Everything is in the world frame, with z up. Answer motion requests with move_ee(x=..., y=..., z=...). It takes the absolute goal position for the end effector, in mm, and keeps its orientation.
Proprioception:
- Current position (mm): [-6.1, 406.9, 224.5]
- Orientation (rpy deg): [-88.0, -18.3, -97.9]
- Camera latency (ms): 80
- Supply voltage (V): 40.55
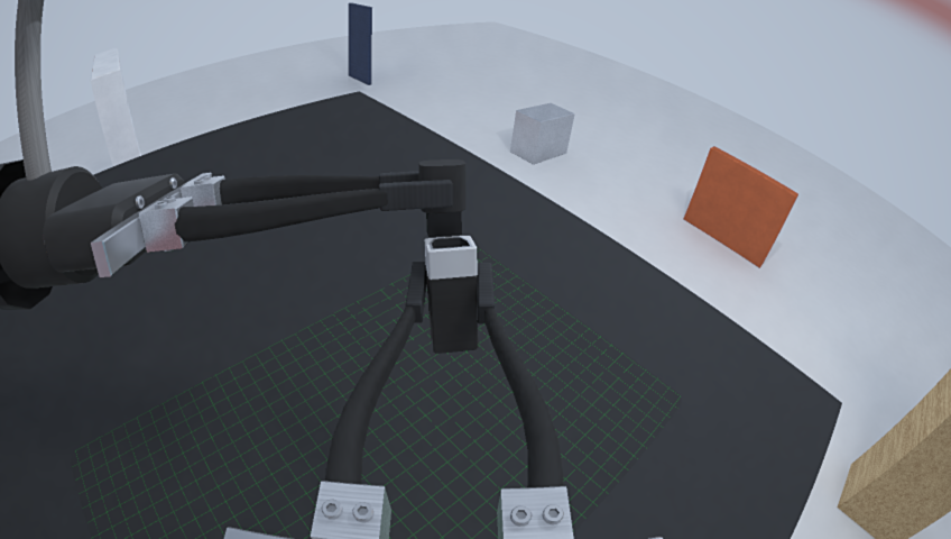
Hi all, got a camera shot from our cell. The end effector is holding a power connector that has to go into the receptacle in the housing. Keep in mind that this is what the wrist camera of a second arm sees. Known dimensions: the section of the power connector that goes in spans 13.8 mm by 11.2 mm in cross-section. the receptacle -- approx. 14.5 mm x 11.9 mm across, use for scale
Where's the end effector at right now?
[-6.1, 406.9, 224.5]
